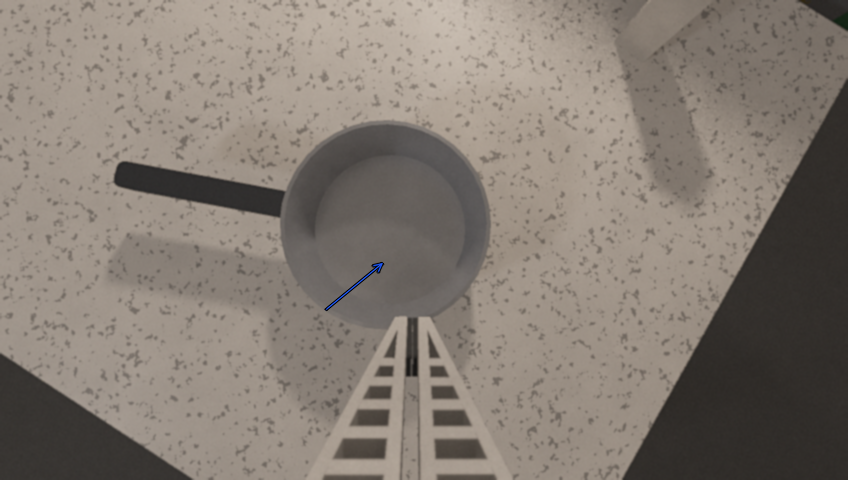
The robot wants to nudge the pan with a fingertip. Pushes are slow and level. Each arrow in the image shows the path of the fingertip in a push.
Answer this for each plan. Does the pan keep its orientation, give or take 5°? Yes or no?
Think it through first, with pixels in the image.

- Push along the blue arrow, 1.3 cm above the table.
Center of mass: (380, 225)
Path: (326, 309) to (381, 263)
Looking along the push, its line passes 2.8 cm right of the center of mass.
Pushing on the right turns it counterclockwise.
Answer: No
